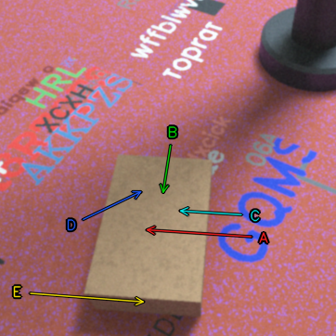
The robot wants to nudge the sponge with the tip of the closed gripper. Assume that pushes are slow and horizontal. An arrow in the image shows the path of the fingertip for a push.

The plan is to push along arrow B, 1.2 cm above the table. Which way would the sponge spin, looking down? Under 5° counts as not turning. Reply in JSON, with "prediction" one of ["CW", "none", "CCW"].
{"prediction": "none"}
